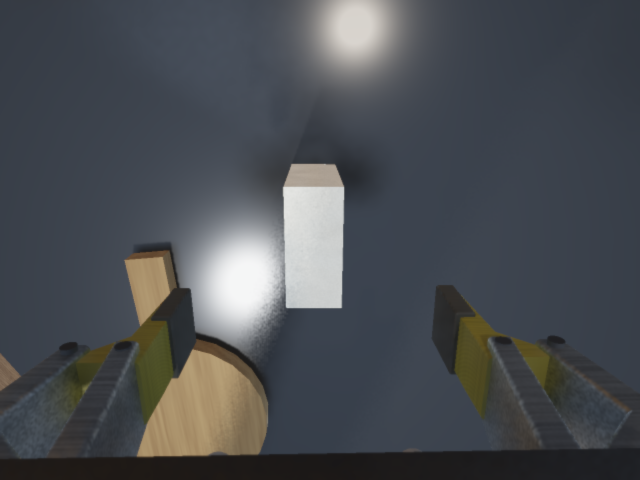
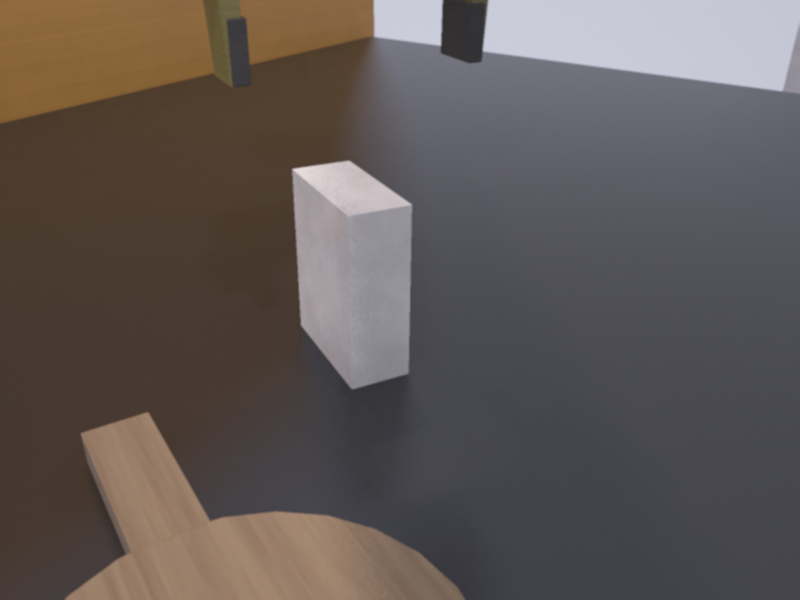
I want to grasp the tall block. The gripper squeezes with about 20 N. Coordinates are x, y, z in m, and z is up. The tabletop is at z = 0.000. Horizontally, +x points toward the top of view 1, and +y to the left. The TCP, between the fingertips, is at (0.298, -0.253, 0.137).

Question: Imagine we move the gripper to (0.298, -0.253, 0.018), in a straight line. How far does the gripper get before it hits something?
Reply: All the way

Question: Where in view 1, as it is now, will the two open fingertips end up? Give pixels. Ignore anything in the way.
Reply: (242, 230) and (383, 228)

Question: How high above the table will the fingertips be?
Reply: 0.018 m

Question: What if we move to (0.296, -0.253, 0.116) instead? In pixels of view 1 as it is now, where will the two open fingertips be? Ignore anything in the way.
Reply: (207, 298) and (419, 296)

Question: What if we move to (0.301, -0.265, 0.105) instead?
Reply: (239, 277) and (441, 274)

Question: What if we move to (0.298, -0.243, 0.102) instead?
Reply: (192, 280) and (391, 278)

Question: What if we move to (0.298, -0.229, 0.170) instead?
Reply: (84, 368) and (385, 363)

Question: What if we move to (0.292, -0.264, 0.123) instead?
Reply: (229, 314) and (448, 311)

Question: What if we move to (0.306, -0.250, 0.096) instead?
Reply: (208, 260) and (404, 258)

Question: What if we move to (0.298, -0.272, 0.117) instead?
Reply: (249, 293) and (463, 291)

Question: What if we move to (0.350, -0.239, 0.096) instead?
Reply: (175, 166) and (385, 165)
